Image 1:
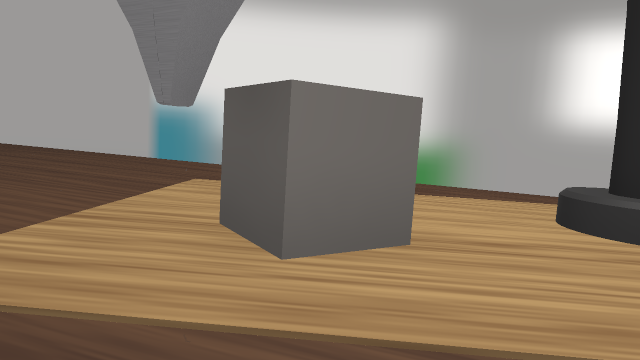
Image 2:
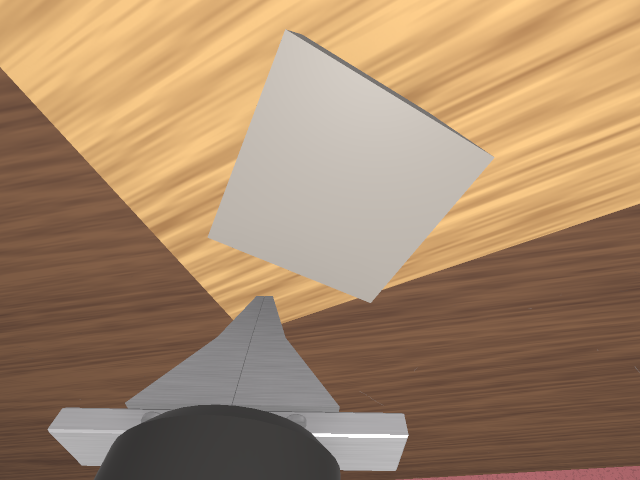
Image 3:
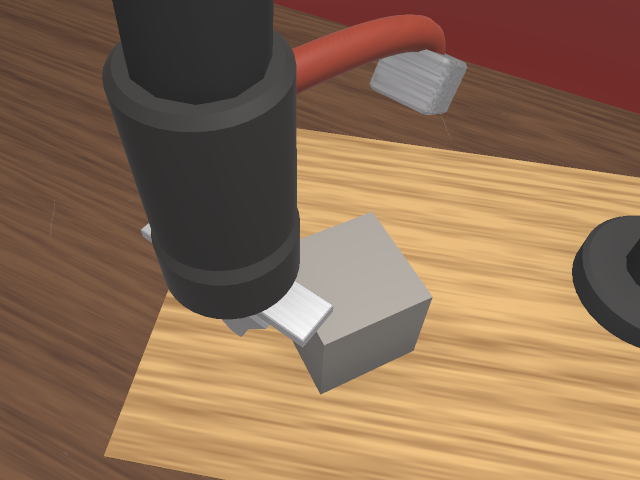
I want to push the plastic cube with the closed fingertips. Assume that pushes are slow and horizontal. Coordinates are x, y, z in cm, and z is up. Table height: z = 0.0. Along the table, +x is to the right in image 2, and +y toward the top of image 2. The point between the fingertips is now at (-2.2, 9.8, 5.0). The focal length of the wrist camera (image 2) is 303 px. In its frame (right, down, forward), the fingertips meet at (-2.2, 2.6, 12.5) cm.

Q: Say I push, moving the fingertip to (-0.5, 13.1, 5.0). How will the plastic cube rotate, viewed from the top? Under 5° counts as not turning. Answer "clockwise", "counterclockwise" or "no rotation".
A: no rotation

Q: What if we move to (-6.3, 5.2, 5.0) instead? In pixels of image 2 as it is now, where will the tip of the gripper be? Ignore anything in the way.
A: (192, 369)

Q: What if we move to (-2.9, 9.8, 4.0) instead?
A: (252, 287)

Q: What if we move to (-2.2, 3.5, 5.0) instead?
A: (277, 389)

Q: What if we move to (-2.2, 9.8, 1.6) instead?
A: (275, 255)
